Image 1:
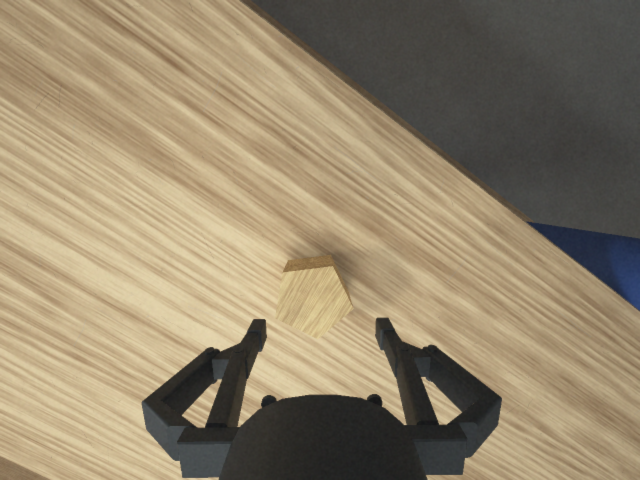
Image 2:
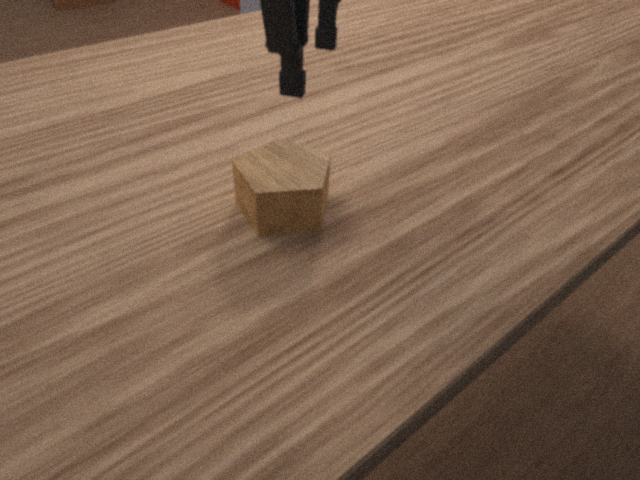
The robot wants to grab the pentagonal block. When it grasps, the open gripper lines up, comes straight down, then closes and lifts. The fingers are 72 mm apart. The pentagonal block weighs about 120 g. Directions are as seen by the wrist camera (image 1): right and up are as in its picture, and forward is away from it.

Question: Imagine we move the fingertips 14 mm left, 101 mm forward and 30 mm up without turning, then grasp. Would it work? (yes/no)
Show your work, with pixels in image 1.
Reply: Open fingertips: (274, 266) and (341, 265)
Their height above the table: 25 mm
Way in: clear.
The fingers overlap it by 20 mm from their tips.
Width at the pads: 56 mm
Once gripped, the pads press on it about 20° from head-on.
Weight: about 120 g
Center of mass: (312, 292), 33 mm horizontally from the middle of where it's gripped
The pads can hold that.
Answer: yes

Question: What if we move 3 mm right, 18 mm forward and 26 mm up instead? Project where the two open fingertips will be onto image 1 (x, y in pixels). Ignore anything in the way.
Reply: (275, 284) and (373, 283)

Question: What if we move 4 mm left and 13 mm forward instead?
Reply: (265, 321) and (365, 320)

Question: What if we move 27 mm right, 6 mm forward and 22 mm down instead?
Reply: (307, 356) and (412, 355)

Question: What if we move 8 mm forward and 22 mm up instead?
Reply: (269, 292) and (372, 291)

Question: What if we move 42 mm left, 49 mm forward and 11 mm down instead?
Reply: (230, 321) and (313, 320)

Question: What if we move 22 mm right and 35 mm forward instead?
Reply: (302, 312) and (392, 311)

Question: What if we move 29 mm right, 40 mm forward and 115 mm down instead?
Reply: (312, 450) and (400, 449)

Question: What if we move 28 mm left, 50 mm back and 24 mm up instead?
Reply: (182, 315) and (339, 313)
